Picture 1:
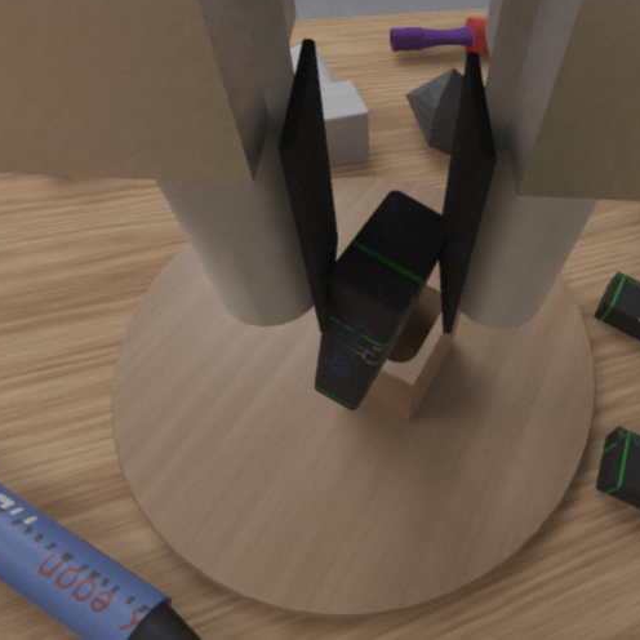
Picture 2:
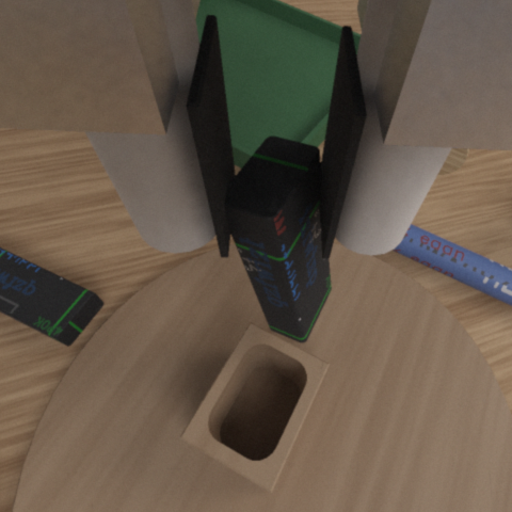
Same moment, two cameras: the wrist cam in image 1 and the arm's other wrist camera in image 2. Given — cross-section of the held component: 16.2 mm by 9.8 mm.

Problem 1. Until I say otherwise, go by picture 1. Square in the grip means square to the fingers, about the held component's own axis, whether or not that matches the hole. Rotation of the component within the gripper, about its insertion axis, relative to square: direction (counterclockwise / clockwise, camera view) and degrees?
clockwise, 28°

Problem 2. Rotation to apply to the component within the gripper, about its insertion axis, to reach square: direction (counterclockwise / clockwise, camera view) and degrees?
counterclockwise, 28°

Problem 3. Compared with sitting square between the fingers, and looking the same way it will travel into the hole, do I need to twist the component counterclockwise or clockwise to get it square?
counterclockwise

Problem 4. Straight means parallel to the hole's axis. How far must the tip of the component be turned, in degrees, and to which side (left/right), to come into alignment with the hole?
9 degrees, right

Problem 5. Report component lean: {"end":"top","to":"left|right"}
{"end":"top","to":"right"}

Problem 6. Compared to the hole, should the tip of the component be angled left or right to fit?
Right.

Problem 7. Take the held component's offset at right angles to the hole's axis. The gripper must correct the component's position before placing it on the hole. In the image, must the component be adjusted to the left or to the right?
To the right

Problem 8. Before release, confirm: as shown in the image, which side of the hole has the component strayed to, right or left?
Left

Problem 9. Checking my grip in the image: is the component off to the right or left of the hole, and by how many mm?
Left, 10.1 mm

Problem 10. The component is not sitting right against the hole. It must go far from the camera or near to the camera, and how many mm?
Far from the camera, by 17.9 mm.

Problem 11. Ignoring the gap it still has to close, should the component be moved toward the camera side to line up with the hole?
No

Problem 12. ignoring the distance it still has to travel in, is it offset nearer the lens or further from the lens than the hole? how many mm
nearer the lens, 17.9 mm

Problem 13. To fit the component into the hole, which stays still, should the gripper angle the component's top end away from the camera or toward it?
Angle the top end 6 degrees away from the camera.

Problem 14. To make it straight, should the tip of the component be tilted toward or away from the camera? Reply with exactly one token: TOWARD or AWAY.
TOWARD

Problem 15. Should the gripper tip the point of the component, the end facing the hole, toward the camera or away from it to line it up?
Toward the camera
